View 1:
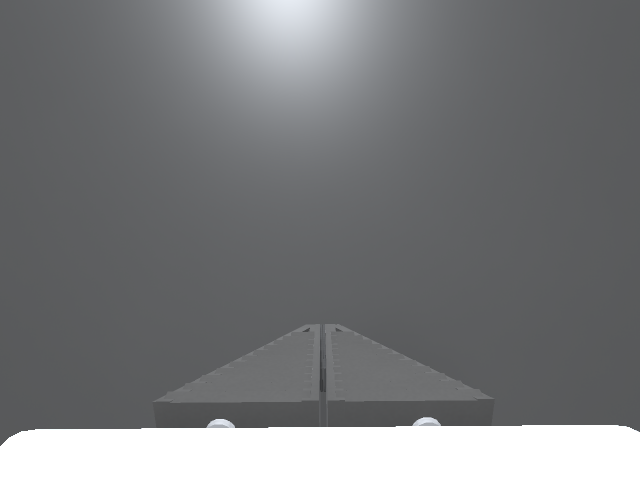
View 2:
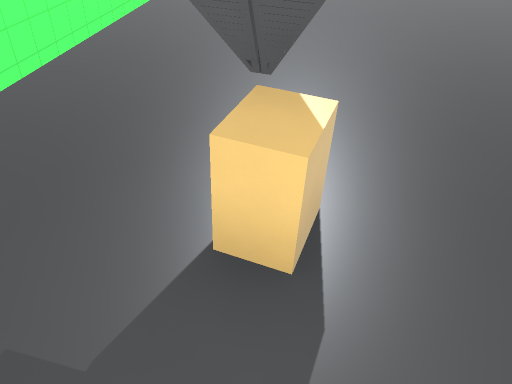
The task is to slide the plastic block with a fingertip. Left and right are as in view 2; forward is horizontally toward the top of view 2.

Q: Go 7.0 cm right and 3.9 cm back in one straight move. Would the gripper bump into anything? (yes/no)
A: no
